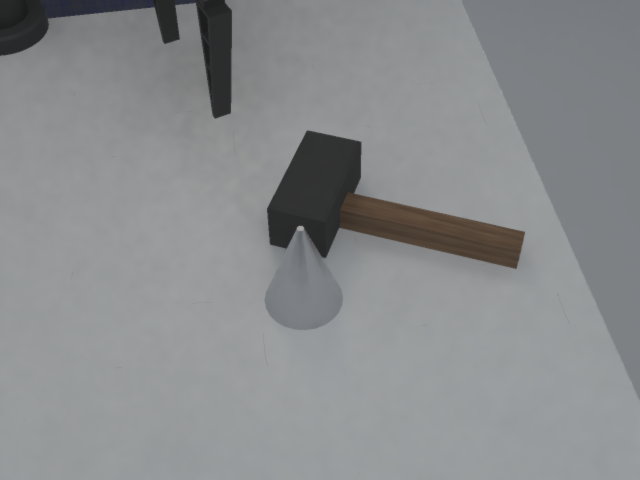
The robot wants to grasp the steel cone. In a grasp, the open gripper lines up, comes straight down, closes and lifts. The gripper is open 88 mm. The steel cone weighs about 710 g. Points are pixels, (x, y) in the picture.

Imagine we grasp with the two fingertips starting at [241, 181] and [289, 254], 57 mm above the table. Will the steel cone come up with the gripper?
No.
